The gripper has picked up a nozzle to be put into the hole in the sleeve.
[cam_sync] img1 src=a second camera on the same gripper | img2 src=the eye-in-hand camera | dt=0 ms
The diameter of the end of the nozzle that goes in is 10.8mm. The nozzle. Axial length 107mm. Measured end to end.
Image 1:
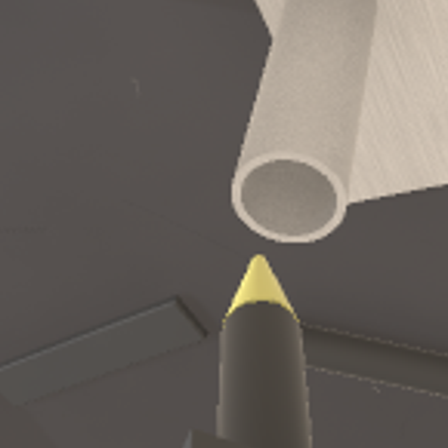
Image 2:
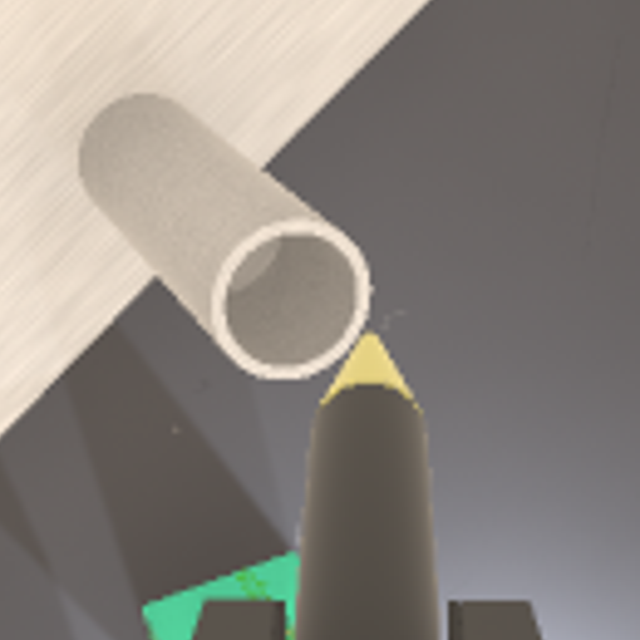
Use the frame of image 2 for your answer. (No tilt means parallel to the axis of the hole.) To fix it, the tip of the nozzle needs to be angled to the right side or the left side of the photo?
It needs to be angled to the left side.

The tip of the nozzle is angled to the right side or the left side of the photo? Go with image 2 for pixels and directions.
It is angled to the right side.

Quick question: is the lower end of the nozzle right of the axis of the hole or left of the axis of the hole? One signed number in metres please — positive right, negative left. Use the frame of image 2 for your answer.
0.0047

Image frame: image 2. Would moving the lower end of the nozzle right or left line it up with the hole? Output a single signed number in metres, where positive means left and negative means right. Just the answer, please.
0.0047

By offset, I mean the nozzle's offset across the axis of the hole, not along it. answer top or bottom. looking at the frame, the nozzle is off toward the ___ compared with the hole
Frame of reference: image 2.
bottom

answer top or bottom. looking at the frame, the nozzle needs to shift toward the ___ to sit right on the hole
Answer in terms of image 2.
top
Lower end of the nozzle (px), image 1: (259, 261)
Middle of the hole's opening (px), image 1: (288, 198)
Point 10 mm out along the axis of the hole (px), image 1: (280, 237)
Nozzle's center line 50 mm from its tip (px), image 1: (263, 413)
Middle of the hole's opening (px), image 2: (291, 300)
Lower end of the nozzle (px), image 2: (369, 342)
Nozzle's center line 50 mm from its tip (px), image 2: (367, 533)
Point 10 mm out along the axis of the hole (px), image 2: (321, 329)
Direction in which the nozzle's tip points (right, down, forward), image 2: [-0.02, -0.32, 0.95]
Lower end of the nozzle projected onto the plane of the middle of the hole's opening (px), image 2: (332, 309)
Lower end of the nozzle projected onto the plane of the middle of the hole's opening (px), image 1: (269, 215)
